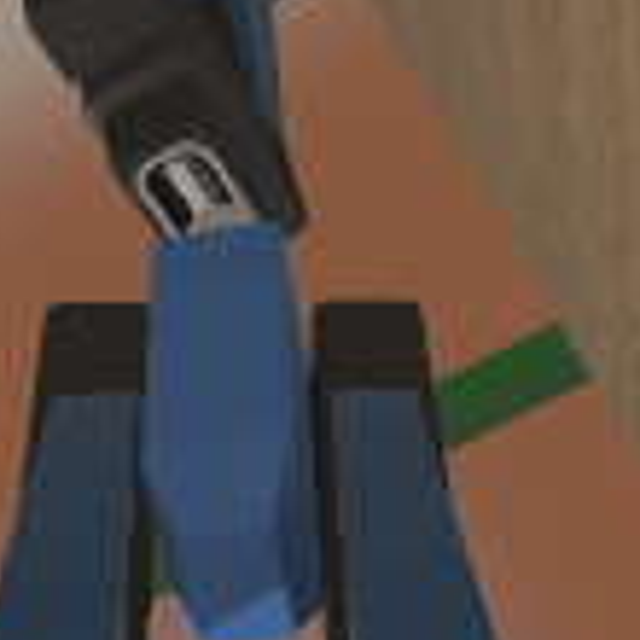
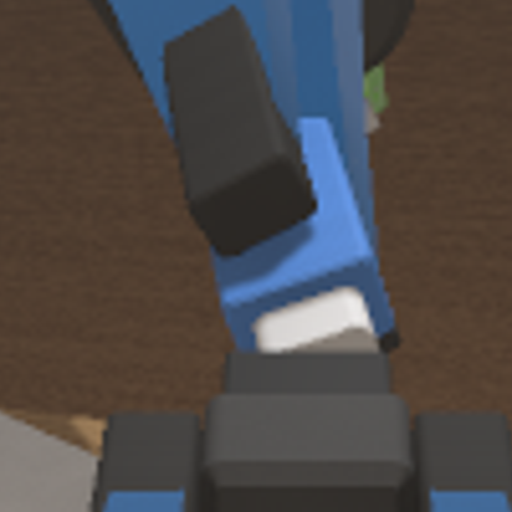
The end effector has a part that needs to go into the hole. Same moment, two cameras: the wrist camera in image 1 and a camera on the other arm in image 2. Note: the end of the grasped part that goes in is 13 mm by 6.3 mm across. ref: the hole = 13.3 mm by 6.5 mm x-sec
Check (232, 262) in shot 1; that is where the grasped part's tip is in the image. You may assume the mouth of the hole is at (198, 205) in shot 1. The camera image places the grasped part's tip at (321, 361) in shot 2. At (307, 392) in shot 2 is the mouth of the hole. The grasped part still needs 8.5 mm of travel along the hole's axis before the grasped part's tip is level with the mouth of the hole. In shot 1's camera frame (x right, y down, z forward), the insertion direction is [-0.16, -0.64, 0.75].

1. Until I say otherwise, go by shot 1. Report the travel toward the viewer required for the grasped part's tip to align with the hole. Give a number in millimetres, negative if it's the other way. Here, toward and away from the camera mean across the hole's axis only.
1.1

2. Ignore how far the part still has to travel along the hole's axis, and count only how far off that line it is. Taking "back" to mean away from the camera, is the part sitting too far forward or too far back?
too far back

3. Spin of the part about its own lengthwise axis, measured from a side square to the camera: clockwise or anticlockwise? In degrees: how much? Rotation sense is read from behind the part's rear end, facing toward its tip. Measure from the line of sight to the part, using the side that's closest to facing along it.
anticlockwise, 10°

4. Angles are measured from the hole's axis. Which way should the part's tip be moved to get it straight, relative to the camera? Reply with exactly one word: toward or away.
toward

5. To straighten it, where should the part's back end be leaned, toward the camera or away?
It should be leaned away from the camera.

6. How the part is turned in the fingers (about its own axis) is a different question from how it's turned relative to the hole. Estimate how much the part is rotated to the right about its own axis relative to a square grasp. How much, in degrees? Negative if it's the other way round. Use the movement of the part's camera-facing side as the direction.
-10

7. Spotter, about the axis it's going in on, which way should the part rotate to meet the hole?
Counterclockwise

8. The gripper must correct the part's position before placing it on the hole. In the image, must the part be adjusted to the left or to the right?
To the left

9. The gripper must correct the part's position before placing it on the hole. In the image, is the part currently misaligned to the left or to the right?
To the right
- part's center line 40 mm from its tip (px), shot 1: (235, 540)
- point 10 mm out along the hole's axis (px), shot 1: (214, 267)
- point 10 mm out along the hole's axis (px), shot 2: (307, 343)
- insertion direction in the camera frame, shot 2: [0.00, 0.58, -0.81]
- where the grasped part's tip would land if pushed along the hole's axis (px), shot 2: (321, 403)
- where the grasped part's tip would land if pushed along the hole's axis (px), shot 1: (218, 210)

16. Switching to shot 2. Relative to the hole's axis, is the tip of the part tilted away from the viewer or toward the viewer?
away
